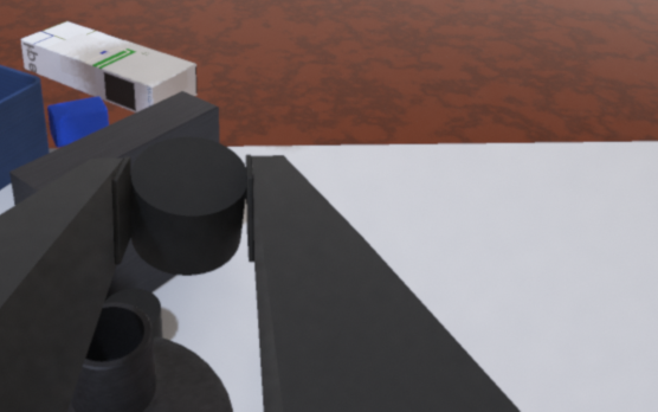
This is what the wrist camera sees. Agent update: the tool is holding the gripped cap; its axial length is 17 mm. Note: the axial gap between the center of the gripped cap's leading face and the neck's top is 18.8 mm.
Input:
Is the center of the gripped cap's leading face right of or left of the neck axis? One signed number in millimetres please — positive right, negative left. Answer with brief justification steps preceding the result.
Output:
Lower end at (186, 233), neck at (108, 333)
Gap along the axis ≈ 18.8 mm
Pushed straight on, it lands at (188, 299)
Its miss has a component of 82.4 px right
Scale that way ≈ 4.52 px/mm
Offset = 82.4 / 4.52 = 18.2 mm
=> 18.2
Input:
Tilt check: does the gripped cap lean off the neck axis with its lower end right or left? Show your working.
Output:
Lower end at (186, 233)
10 mm back along its center line: (188, 199)
If it were straight, that would be at (185, 195)
The difference has a component of 2.8 px right
At about 4.71 px/mm, that's 2.8 / 4.71 = 0.6 mm
Its back end leans asin(0.6 / 10) = 3° that way, so its lower end points left
=> left
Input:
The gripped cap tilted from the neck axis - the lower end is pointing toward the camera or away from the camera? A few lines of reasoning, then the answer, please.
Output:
Lower end at (186, 233)
10 mm back along its center line: (188, 199)
If it were straight, that would be at (185, 195)
The difference has a component of 4.1 px toward the camera
At about 2.78 px/mm, that's 4.1 / 2.78 = 1.5 mm
Its back end leans asin(1.5 / 10) = 9° that way, so its lower end points away from the camera
=> away
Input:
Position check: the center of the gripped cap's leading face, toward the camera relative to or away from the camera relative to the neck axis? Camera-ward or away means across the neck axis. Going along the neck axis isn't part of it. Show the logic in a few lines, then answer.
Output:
Lower end at (186, 233), neck at (108, 333)
Gap along the axis ≈ 18.8 mm
Pushed straight on, it lands at (188, 299)
Its miss has a component of 24.9 px away from the camera
Scale that way ≈ 3.27 px/mm
Offset = 24.9 / 3.27 = 7.6 mm
=> away
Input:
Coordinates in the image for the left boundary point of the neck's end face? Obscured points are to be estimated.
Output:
(62, 338)
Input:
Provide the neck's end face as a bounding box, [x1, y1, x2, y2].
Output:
[62, 301, 152, 368]
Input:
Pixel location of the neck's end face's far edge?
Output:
(108, 301)
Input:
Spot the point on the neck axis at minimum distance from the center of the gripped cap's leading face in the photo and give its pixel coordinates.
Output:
(101, 264)
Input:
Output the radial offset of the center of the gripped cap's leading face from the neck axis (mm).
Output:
19.7
